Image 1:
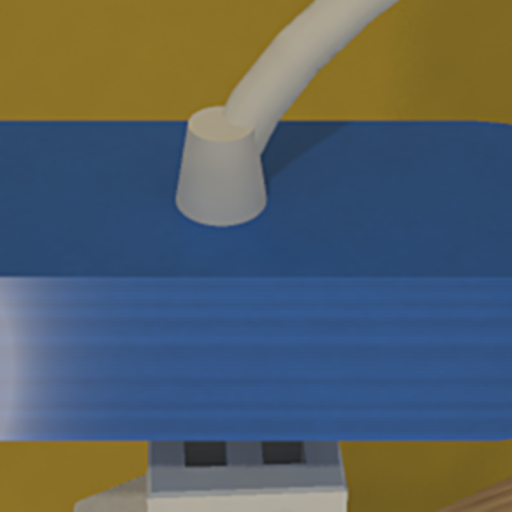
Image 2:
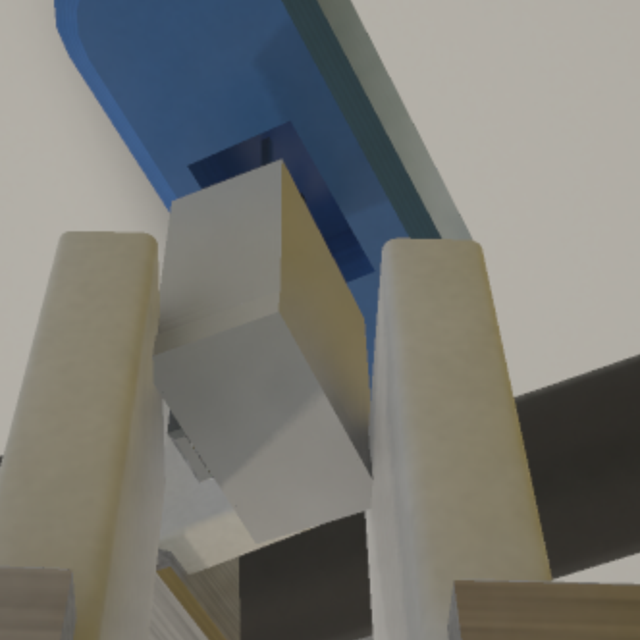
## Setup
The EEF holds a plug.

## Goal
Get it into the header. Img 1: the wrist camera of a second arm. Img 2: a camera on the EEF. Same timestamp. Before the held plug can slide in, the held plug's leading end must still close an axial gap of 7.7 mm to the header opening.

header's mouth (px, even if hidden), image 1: (220, 374)
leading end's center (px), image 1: (244, 449)
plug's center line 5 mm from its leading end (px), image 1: (243, 494)
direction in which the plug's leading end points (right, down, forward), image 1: [0.00, -0.86, -0.51]
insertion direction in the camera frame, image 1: [0.00, -0.86, -0.51]
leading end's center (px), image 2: (270, 259)
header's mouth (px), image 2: (283, 219)
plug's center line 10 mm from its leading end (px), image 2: (268, 344)
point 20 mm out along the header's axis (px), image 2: (281, 385)
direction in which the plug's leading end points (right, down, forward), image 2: [0.03, -0.54, 0.84]
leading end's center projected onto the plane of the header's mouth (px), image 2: (271, 202)
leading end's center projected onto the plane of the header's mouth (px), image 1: (245, 375)
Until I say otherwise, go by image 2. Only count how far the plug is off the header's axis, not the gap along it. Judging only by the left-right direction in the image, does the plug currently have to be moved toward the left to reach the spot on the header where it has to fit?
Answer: No
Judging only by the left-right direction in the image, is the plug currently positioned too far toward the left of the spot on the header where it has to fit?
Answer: Yes
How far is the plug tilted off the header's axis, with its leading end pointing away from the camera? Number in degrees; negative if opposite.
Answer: 0
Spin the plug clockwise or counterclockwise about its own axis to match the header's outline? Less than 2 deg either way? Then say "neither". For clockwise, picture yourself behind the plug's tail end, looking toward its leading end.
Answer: counterclockwise
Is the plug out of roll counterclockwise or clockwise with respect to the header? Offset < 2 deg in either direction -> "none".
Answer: clockwise
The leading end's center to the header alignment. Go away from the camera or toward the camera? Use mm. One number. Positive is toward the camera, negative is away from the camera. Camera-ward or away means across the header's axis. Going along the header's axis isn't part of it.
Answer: -2
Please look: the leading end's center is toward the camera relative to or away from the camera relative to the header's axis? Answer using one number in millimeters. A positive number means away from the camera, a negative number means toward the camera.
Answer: -2
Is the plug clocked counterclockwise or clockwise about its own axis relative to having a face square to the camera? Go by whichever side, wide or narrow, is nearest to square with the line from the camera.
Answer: counterclockwise
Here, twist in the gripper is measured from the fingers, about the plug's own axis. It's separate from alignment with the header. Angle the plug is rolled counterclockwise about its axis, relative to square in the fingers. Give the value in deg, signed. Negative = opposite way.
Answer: +25
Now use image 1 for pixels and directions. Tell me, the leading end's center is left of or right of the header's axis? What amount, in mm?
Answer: 2 mm right
